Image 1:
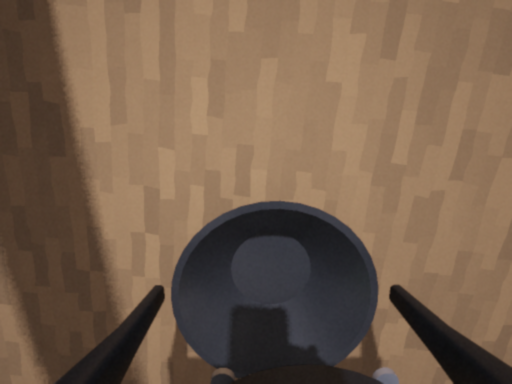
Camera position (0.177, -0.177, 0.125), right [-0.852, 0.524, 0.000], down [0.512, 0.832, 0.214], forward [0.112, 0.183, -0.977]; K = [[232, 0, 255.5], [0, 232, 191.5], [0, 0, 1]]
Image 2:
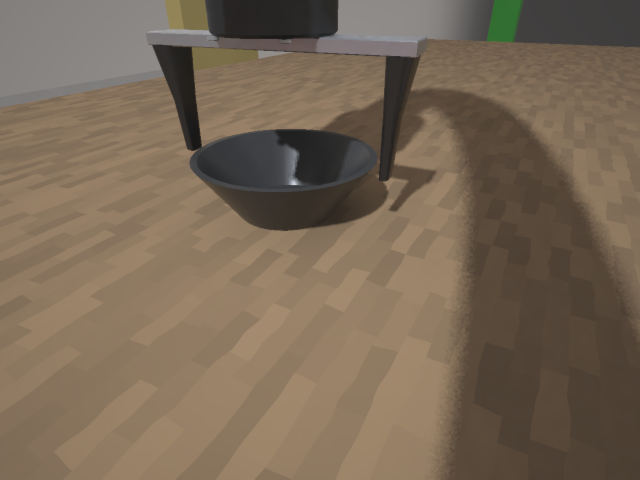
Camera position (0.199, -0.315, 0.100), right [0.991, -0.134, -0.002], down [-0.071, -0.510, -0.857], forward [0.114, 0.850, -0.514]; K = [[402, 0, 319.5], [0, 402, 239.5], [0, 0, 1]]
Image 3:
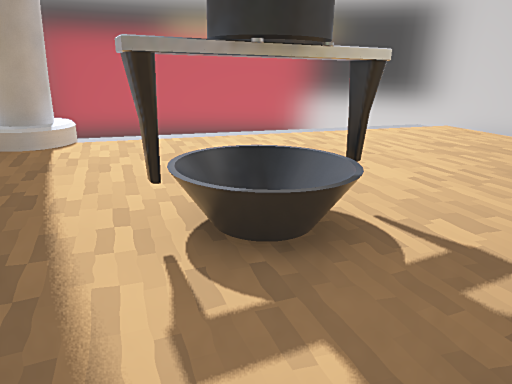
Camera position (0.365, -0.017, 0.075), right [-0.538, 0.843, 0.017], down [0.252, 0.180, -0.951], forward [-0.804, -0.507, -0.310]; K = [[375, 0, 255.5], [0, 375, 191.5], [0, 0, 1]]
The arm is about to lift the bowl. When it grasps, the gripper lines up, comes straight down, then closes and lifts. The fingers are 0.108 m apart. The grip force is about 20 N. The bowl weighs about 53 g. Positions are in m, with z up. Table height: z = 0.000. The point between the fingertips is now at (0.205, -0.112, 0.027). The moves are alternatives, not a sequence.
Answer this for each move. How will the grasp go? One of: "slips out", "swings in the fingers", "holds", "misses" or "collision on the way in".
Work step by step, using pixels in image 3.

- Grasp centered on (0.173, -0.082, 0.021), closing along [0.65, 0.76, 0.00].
Open fingertips: (302, 155) and (408, 210)
Their height above the table: 0.021 m
Way in: clear.
The fingers overlap it by 0.010 m from their tips.
They meet a corner or a slope.
That's too steep for friction to hold.
Answer: slips out

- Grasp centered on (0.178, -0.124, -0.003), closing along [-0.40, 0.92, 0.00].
Open fingertips: (185, 199) and (361, 211)
Their height above the table: -0.003 m
Way in: a finger hits the table at (182, 192).
Answer: collision on the way in

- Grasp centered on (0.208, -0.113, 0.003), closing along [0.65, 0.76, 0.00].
Open fingertips: (234, 184) and (300, 261)
Their height above the table: 0.003 m
Way in: clear.
The fingers overlap it by 0.027 m from their tips.
Width at the pads: 0.095 m
Once gripped, the pads press on it head-on.
Weight: about 53 g
Center of mass: (264, 195), 0.002 m horizontally from the middle of where it's gripped
The pads can hold that.
Answer: holds

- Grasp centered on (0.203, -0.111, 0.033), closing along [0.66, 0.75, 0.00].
Open fingertips: (242, 138) and (313, 188)
Their height above the table: 0.033 m
Way in: clear.
Between the pads: nothing. They close 0.002 m short of it.
Answer: misses
